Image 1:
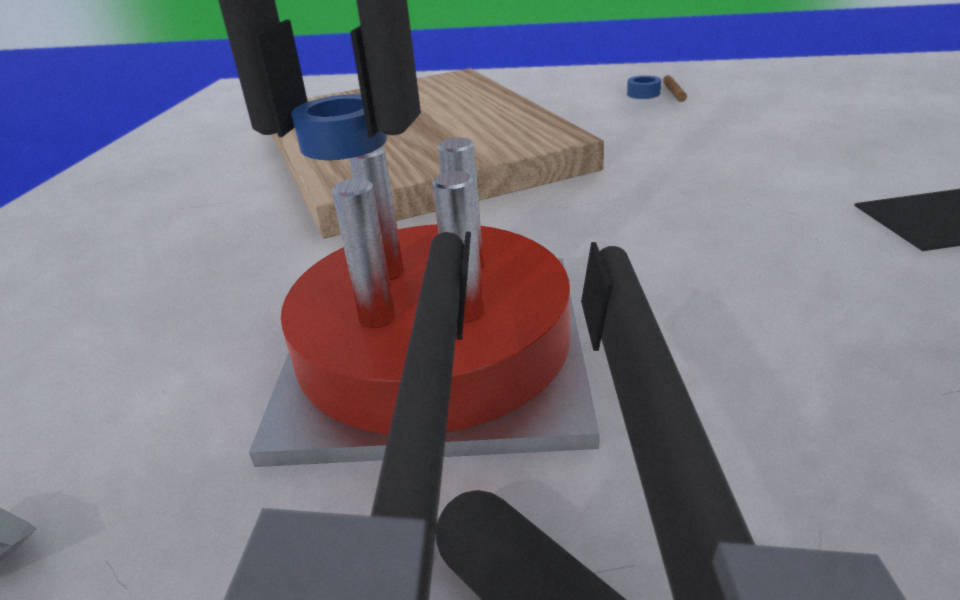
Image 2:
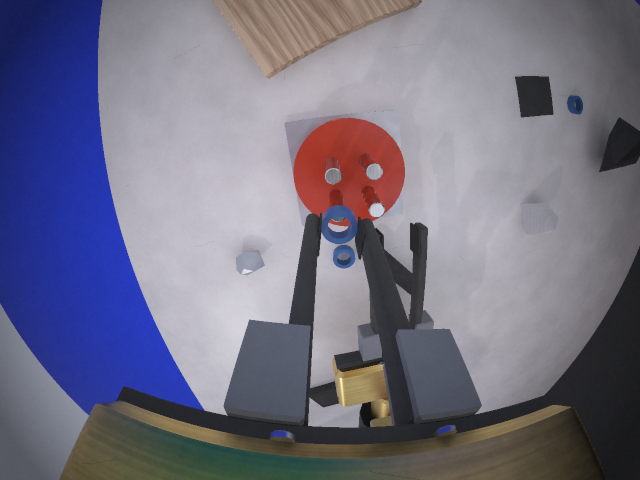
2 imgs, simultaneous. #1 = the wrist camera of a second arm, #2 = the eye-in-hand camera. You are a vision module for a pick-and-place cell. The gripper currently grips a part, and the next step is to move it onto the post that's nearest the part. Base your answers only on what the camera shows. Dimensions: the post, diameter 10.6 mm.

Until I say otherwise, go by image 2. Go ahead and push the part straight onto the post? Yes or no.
Yes. It's lined up and straight, so guide it straight on.
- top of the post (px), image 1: [351, 185]
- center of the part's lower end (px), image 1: [344, 144]
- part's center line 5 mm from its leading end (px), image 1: [340, 124]
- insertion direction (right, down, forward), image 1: [0.07, 0.84, 0.54]
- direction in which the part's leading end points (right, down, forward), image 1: [0.07, 0.84, 0.54]
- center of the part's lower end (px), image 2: [338, 221]
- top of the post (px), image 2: [338, 214]
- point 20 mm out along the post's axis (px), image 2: [339, 227]
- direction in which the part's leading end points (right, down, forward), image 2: [0.02, -0.46, 0.89]
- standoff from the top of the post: 10.9 mm
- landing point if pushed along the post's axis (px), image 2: [338, 214]
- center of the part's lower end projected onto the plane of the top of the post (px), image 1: [351, 185]
